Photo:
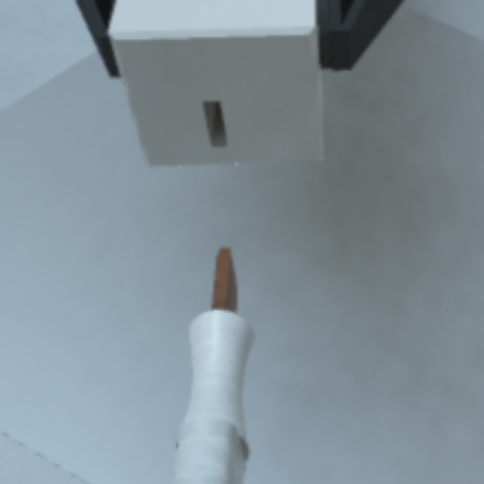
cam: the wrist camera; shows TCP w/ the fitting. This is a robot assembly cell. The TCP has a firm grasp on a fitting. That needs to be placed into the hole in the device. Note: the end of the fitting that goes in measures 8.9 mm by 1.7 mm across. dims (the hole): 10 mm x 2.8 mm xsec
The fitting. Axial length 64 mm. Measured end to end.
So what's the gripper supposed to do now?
Shift the fitting 4 mm left and 2 mm away from the camera. Then slide it straight in.
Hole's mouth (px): (215, 124)
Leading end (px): (228, 263)
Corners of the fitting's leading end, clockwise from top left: (220, 247), (230, 247), (236, 278), (226, 279)
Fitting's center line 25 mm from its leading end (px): (214, 432)
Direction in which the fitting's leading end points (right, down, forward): [-0.07, -0.73, 0.68]
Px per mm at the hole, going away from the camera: 4.6
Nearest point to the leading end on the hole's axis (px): (200, 269)
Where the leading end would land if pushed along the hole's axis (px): (240, 119)
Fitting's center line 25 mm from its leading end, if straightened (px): (214, 432)
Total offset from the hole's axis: 4 mm
